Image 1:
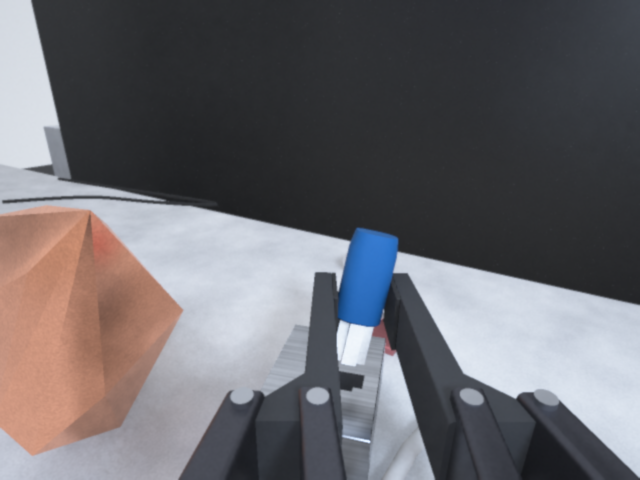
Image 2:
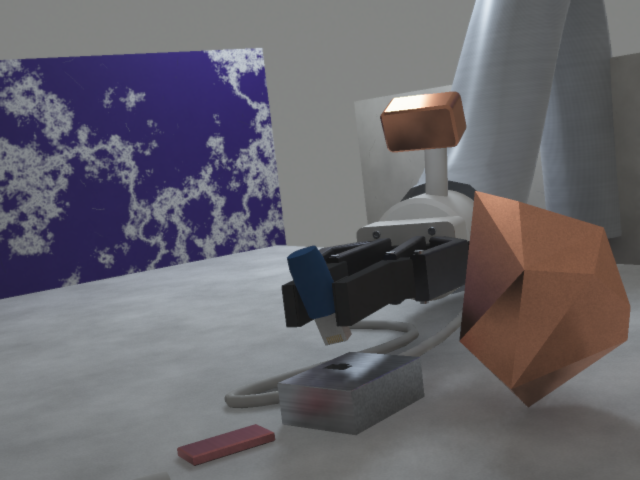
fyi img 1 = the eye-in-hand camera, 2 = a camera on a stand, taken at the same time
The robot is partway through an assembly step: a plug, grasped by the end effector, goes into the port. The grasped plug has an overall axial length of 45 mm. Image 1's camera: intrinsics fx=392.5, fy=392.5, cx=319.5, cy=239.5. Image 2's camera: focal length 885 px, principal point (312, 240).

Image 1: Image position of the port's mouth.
(346, 379)
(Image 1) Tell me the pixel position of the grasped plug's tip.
(346, 357)
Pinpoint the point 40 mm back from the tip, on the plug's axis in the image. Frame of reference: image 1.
(373, 248)
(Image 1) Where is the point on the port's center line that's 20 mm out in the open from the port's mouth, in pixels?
(349, 333)
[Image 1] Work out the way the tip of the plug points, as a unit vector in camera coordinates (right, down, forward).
[-0.21, 0.96, 0.16]
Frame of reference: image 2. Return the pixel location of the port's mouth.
(337, 367)
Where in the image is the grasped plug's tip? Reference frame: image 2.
(338, 340)
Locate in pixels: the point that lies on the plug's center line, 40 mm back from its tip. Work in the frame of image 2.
(305, 262)
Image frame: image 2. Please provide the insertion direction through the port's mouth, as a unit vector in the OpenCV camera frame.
[0.12, 0.99, 0.11]
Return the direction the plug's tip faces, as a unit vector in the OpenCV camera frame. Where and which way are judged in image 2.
[0.38, 0.90, 0.21]
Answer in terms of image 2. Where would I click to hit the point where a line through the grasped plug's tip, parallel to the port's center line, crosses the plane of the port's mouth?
(341, 365)
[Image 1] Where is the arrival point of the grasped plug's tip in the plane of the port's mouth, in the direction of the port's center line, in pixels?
(345, 384)
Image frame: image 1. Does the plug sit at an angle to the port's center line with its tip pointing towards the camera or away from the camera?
Towards
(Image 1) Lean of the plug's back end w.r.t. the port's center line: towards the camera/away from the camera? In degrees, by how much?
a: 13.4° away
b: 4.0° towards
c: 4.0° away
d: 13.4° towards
a
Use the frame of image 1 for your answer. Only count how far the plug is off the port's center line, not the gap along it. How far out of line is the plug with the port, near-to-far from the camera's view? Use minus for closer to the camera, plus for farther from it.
-3.0 mm
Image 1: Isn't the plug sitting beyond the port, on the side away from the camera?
No
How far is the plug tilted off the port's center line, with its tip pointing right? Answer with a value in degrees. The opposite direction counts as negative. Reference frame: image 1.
-10.3
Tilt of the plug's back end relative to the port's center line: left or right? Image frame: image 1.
Right
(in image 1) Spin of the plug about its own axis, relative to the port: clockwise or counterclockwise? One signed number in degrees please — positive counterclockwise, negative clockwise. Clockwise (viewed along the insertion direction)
+14.2
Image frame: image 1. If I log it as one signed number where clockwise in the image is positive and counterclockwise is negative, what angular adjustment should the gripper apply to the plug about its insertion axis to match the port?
14.2°
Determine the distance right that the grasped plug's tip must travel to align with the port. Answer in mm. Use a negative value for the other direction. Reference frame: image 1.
+0.5
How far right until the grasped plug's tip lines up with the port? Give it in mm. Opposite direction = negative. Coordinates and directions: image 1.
+0.5
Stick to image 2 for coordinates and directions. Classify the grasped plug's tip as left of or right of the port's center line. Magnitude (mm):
Right, 1.9 mm
